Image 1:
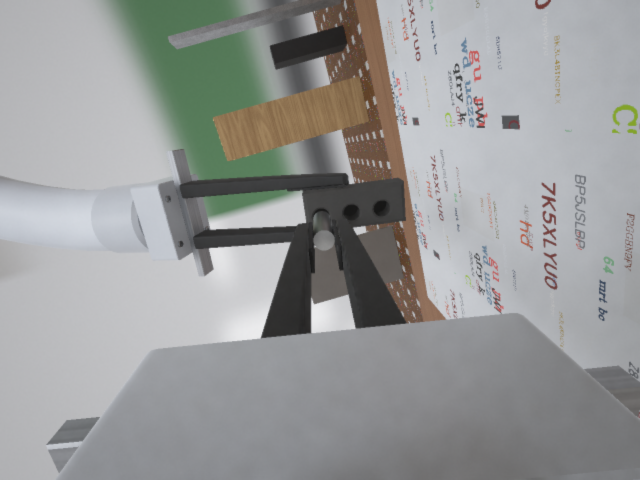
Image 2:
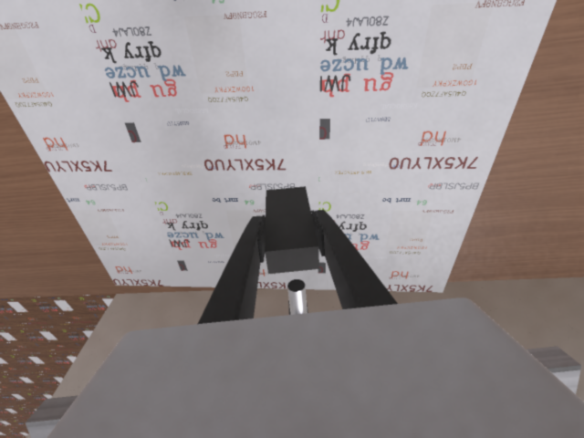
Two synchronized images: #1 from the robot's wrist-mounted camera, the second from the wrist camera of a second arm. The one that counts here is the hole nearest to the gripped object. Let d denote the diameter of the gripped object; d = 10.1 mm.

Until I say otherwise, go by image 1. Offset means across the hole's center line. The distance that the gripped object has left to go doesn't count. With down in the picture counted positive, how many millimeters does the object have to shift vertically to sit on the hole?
3 mm
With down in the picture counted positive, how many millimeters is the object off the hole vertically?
-3 mm
